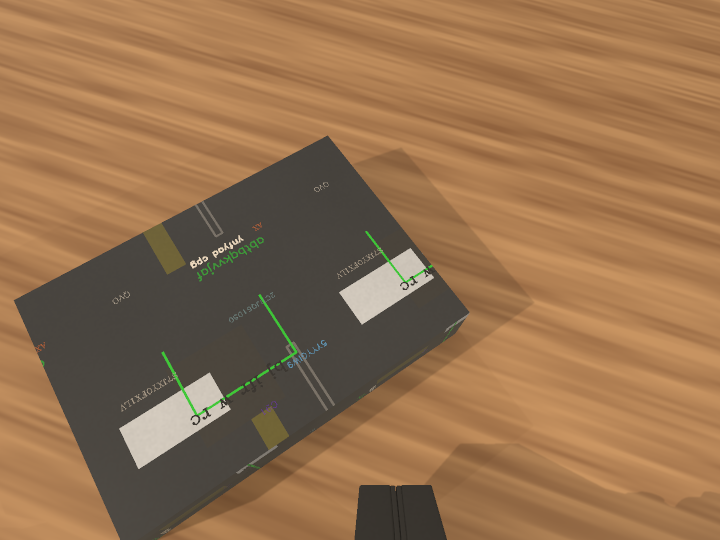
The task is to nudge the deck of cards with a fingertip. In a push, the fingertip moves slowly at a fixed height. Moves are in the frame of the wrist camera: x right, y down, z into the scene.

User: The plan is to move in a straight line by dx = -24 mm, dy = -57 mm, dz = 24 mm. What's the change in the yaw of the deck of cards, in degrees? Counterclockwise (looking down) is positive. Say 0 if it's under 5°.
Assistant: 30
